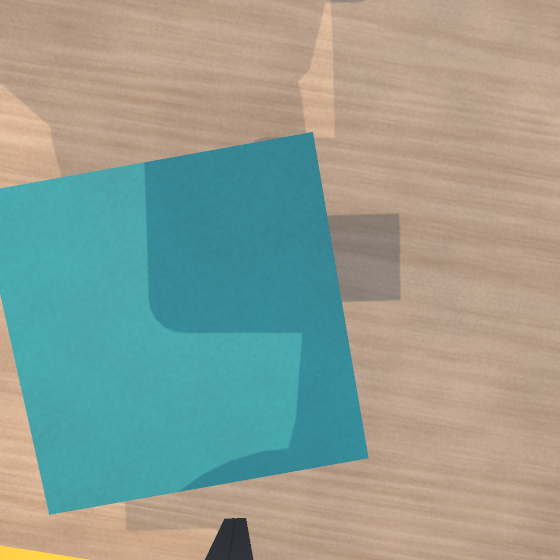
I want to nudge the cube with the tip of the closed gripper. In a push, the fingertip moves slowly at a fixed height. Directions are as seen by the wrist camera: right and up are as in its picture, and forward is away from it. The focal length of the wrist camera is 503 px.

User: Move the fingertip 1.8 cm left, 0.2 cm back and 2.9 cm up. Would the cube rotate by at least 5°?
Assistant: Yes.

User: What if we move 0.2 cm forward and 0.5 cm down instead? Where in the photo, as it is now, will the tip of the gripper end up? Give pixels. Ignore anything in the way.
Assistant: [237, 552]

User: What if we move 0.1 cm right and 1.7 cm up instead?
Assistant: [239, 454]
